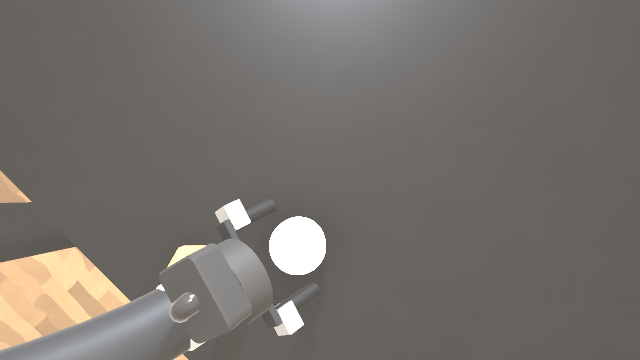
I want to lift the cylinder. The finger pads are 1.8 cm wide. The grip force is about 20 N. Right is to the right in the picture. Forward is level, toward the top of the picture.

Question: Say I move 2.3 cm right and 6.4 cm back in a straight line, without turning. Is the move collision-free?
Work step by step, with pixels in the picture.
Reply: Path of the gripper's tip: (292, 247) to (317, 317)
Height above the table: 1.8 cm to 1.8 cm
After 1.3 cm, a finger hits the cylinder at (279, 225).
Answer: No.
